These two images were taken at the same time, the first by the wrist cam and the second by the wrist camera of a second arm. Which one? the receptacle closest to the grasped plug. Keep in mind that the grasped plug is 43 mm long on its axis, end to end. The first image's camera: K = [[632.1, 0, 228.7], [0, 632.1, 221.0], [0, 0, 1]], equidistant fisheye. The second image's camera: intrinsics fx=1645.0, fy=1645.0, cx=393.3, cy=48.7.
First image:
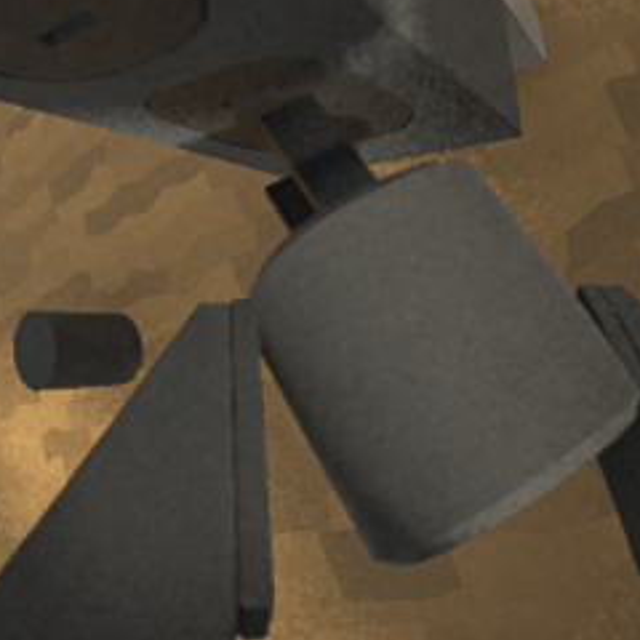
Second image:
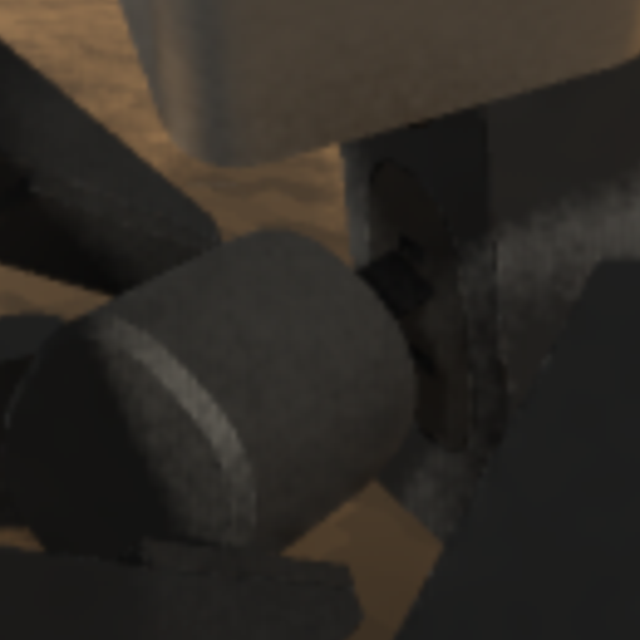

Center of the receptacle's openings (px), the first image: (285, 114)
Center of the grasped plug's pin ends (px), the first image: (286, 145)
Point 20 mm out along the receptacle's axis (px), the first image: (292, 293)
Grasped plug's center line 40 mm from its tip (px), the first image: (494, 468)
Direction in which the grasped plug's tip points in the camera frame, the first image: [-0.43, -0.75, 0.50]
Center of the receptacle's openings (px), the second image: (416, 305)
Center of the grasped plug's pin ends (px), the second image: (384, 310)
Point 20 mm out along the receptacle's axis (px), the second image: (241, 349)
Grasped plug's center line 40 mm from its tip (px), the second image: (135, 467)
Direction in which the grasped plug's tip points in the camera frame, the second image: [0.54, -0.21, 0.82]
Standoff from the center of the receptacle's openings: 0.004 m
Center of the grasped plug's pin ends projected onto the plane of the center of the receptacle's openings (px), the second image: (416, 303)
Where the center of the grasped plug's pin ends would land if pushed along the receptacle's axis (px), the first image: (284, 113)
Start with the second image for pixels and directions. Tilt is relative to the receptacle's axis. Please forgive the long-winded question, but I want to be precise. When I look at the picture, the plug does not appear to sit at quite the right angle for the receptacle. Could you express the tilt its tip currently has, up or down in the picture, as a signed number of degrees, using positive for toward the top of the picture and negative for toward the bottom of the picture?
+11.5°
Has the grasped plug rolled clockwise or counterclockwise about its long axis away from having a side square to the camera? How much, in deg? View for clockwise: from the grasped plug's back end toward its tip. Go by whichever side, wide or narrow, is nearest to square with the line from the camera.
Counterclockwise, 16.1 degrees
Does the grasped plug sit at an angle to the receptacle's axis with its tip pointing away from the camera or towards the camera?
Away
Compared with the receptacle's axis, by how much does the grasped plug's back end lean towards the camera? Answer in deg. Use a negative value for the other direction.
31.7
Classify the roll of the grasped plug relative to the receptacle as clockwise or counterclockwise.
Clockwise
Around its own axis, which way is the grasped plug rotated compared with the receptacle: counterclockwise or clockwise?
Clockwise
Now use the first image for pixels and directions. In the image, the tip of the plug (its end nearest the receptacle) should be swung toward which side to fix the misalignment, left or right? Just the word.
right
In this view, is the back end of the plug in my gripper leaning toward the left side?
No
